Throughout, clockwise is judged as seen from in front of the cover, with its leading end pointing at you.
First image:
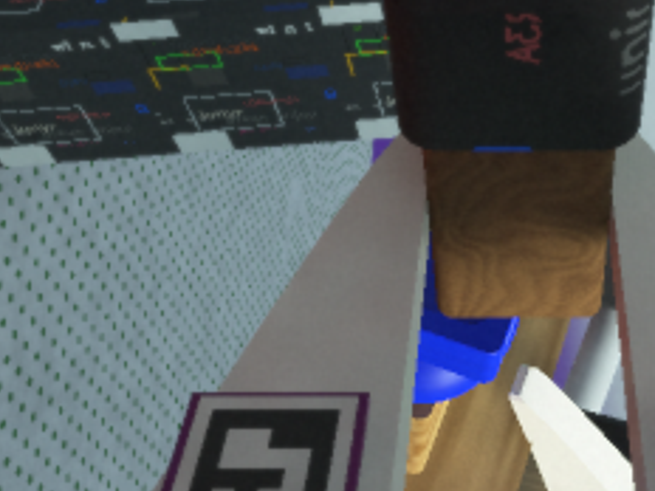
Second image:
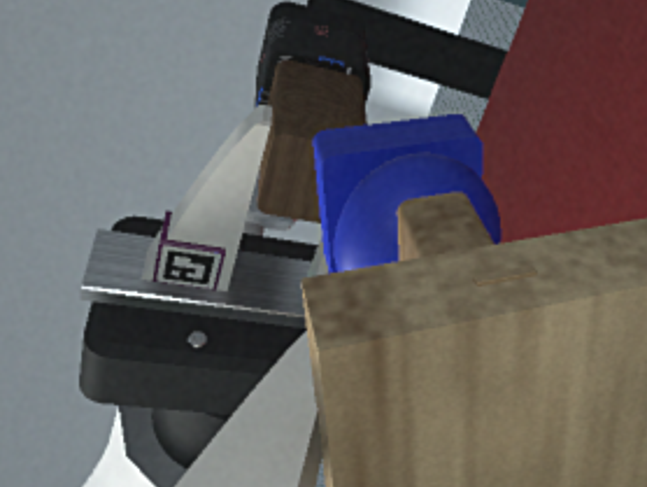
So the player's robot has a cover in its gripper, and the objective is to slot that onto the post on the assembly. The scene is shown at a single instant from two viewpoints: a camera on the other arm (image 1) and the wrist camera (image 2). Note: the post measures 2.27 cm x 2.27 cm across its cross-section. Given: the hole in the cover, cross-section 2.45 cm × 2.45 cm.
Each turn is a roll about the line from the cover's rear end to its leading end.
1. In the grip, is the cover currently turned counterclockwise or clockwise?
counterclockwise
